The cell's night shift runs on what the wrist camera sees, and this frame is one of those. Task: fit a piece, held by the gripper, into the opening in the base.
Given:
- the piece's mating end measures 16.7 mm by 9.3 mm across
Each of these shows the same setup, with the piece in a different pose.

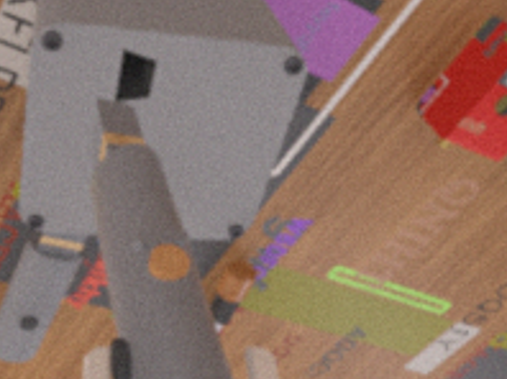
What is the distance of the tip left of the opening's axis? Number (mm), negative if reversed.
8

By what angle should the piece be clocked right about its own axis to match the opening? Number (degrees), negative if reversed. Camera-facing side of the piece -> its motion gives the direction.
2.0

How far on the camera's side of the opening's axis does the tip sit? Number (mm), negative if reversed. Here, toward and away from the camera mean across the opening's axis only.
2

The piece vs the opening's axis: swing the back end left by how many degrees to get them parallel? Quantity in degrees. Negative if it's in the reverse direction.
6.2

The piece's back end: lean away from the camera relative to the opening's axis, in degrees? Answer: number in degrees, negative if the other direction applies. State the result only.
7.5
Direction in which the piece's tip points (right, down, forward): [-0.22, -0.63, 0.74]

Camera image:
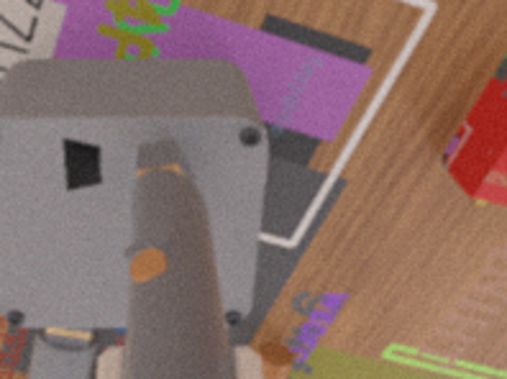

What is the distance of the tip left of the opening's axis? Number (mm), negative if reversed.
-22

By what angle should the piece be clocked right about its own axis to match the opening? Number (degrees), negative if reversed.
26.4

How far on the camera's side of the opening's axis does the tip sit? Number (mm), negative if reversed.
5

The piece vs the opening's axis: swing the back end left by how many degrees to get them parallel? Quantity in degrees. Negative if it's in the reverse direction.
0.0

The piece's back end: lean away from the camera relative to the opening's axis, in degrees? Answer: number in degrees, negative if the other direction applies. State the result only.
0.0
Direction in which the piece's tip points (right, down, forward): [0.00, -0.46, 0.89]

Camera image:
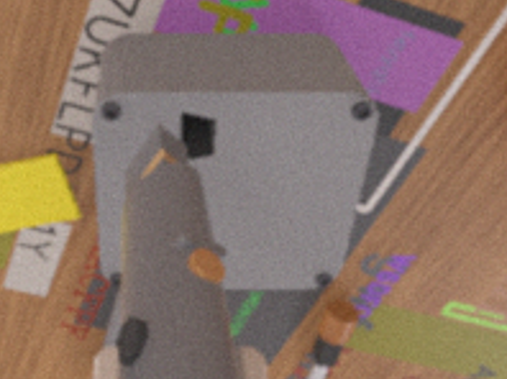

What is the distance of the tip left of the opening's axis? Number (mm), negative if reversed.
11

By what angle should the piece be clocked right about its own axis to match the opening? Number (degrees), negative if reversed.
-30.2

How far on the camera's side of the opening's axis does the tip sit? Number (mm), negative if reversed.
5

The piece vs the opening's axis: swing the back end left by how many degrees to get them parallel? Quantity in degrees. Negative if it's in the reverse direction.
2.4

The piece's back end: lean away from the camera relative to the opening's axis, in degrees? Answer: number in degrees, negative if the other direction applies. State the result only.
-0.9
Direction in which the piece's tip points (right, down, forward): [-0.04, -0.51, 0.86]

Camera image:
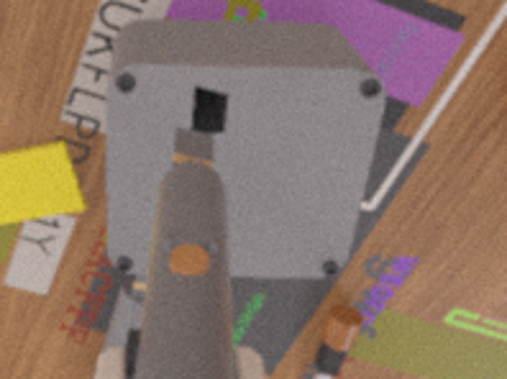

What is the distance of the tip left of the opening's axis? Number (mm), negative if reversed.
6

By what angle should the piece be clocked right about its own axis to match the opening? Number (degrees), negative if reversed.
1.4

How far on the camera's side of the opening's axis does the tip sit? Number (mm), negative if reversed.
-1

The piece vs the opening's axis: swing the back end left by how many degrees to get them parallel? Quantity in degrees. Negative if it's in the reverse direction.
-5.7

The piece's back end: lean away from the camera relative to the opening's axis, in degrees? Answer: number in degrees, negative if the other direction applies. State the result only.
1.9
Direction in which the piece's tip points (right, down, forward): [0.09, -0.50, 0.86]

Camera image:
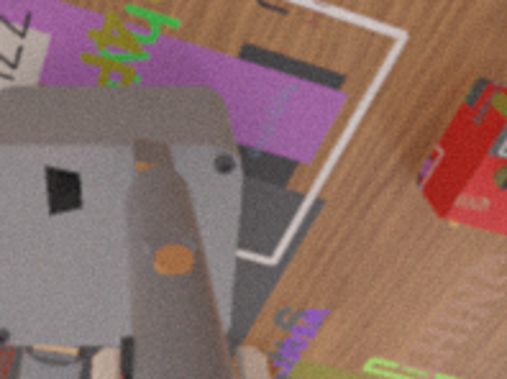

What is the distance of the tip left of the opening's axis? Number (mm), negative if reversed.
-22

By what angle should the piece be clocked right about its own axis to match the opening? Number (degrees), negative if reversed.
0.0

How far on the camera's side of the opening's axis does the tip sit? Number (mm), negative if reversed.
16

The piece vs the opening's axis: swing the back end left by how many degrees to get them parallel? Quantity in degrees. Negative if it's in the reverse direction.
4.4
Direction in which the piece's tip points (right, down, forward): [-0.08, -0.46, 0.88]
